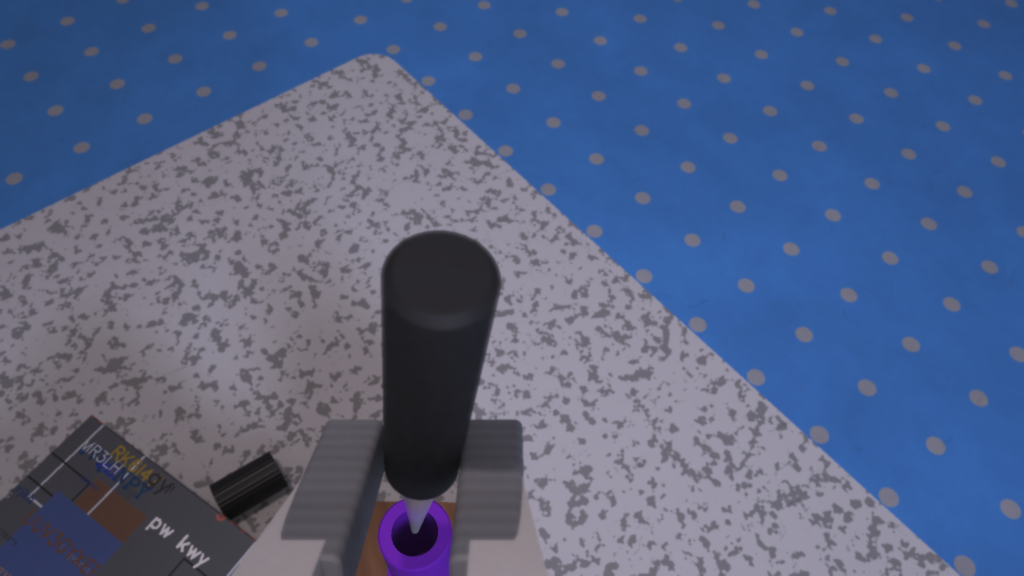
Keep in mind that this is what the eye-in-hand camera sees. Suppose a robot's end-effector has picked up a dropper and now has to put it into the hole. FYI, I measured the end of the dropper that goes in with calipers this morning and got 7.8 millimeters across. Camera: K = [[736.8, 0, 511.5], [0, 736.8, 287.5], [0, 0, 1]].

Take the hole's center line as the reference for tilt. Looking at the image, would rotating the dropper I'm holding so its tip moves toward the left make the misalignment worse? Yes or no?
Yes
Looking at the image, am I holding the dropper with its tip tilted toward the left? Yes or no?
Yes
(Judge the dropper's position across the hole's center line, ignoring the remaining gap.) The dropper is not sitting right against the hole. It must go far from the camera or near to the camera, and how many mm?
Far from the camera, by 1.4 mm.
